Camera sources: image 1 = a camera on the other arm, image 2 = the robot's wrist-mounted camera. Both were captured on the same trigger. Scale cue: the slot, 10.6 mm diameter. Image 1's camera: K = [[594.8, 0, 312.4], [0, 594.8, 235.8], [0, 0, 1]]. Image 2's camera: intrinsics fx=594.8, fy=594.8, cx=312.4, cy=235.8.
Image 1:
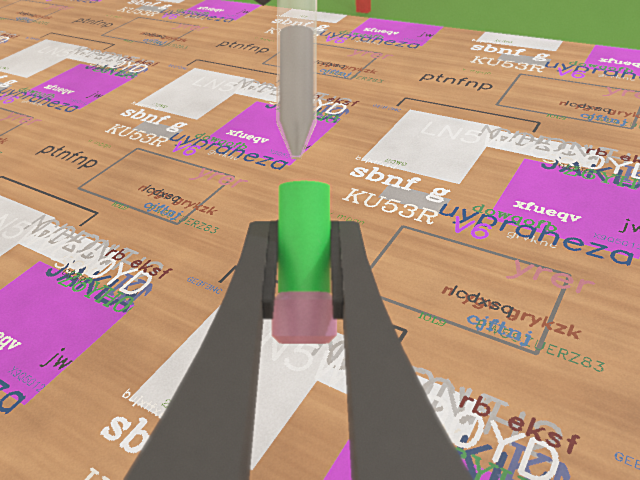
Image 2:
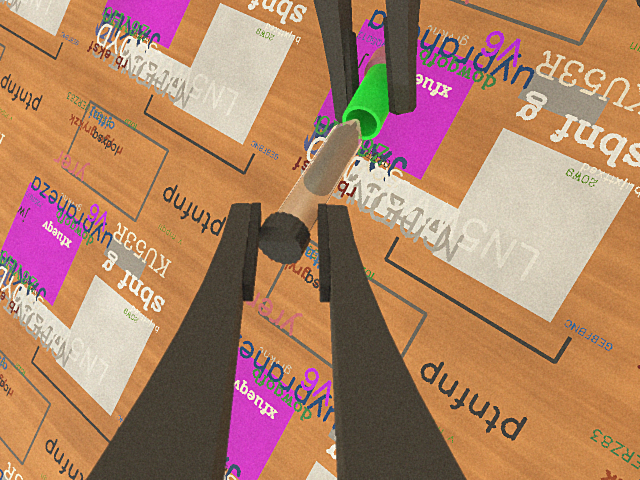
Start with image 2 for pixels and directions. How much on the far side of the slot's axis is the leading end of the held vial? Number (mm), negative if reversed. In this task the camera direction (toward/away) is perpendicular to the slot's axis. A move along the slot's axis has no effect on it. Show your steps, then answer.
Image 2: tip at [355, 122], slot at [361, 123]
Image 1: tip at [296, 158], slot at [304, 186]
Let g be the gap along the axis, d the offset away from image 2's camera, and s the offset to the right in image 2
s ≈ -1.6 mm
In image 2 it looks 0.6 mm out along the axis: 0.63 g + 0.78 d + 0.01 s = 0.6
In image 1 it looks 7.1 mm out along the axis: 0.97 g - 0.15 d - 0.16 s = 7.1
Solving: g = 6.4 mm, d = -4.4 mm
So: -4.4

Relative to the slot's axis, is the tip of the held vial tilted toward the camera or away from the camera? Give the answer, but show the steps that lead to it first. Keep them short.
If it were straight, the held vial would be seen about 39° from end-on
It's seen about 37° from end-on
Its tail end leans 39 - 37 = 2° toward the camera, so its tip points away from the camera
So: Away

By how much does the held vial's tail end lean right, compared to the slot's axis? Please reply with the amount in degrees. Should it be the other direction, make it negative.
-2
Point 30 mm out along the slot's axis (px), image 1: [304, 74]
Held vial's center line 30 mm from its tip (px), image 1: [296, 41]
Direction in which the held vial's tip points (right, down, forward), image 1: [0.00, 1.00, -0.09]
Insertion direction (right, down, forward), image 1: [0.00, 0.99, -0.14]
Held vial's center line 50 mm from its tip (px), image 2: [291, 224]
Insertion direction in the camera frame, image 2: [0.35, -0.69, 0.64]
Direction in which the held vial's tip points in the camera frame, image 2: [0.37, -0.65, 0.66]
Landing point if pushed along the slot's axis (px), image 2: [362, 111]
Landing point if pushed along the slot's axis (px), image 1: [296, 182]
